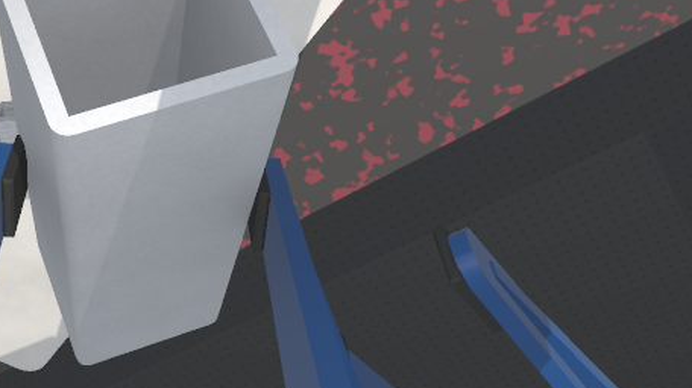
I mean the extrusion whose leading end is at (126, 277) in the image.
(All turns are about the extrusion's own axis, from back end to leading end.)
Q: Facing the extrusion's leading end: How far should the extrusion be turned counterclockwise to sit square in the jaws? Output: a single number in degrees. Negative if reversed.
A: 22
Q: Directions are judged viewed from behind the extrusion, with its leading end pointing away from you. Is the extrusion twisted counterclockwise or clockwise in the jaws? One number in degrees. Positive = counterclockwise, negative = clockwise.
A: 22
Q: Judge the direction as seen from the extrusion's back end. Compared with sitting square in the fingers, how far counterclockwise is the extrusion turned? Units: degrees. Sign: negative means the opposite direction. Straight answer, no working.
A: 22
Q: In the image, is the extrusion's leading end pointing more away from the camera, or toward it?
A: away
